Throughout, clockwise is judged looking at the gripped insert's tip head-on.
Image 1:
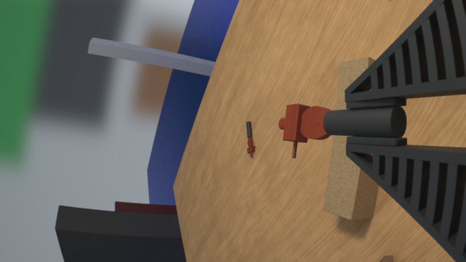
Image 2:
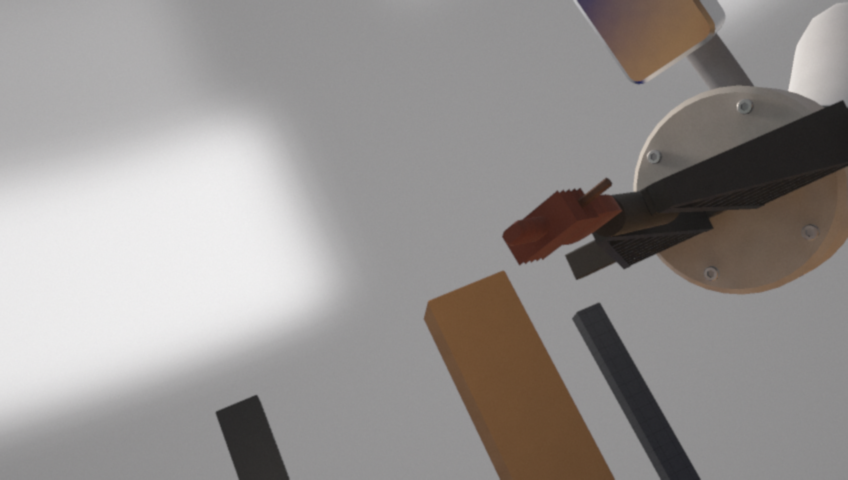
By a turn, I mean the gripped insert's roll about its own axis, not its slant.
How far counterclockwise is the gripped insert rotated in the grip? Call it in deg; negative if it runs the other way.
9
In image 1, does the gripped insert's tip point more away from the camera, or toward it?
Away
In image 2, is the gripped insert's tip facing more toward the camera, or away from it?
Toward
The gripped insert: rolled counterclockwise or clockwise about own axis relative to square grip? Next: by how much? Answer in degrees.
Counterclockwise, 9°
